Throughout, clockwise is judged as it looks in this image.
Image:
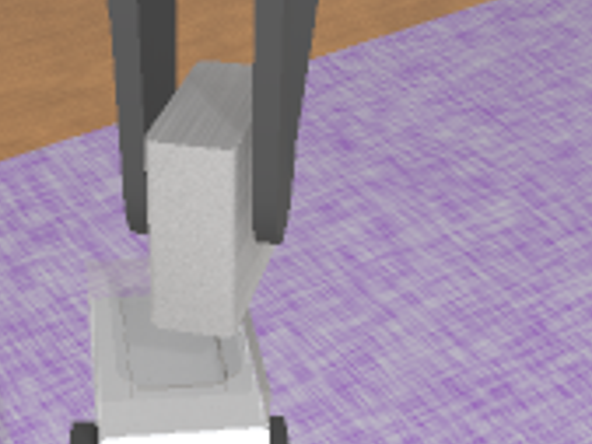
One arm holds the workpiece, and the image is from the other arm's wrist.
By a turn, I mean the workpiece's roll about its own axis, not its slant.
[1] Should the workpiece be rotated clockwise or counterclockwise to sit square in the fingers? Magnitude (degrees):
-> 5° counterclockwise
